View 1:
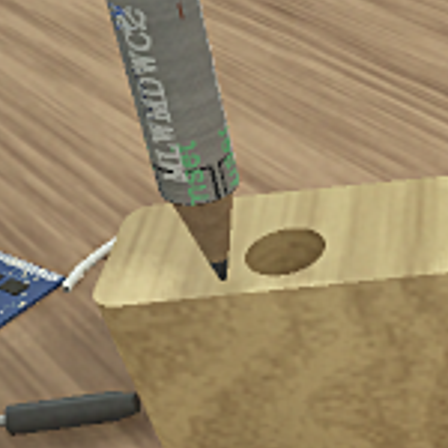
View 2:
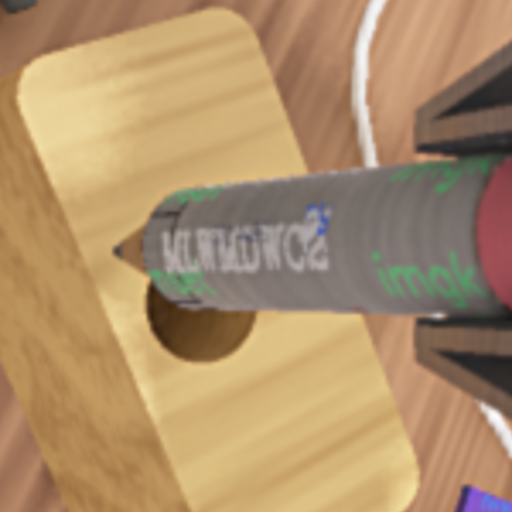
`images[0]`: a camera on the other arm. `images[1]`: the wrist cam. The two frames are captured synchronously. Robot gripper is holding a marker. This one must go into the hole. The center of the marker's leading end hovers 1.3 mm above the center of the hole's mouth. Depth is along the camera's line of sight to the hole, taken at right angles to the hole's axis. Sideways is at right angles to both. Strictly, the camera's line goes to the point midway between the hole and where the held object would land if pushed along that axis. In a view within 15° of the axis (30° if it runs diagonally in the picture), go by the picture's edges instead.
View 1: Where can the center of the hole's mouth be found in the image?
(285, 251)
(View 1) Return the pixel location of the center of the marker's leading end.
(223, 278)
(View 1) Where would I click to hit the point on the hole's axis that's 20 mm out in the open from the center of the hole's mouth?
(266, 186)
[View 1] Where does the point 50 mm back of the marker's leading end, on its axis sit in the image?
(177, 94)
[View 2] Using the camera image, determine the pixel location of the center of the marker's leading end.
(117, 251)
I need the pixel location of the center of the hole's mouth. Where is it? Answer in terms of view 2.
(203, 303)
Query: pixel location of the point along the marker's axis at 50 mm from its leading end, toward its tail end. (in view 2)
(284, 244)
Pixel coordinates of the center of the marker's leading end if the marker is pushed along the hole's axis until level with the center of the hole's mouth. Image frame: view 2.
(114, 251)
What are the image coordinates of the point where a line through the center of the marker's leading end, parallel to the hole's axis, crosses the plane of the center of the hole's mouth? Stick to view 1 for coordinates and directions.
(224, 282)
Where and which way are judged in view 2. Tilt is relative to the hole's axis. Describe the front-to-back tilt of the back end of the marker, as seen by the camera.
Leaning away from the camera
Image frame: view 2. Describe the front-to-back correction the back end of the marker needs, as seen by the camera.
Leaning toward the camera
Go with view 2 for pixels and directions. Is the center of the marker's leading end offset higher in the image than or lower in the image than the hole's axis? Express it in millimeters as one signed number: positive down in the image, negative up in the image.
-10
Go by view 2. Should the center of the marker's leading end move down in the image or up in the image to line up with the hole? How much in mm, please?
Down, 10 mm
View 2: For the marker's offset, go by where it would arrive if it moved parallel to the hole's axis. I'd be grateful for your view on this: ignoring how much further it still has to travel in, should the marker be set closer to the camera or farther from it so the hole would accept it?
farther
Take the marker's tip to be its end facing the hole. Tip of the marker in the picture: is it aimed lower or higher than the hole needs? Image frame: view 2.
higher
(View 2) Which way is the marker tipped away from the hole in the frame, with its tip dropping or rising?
rising
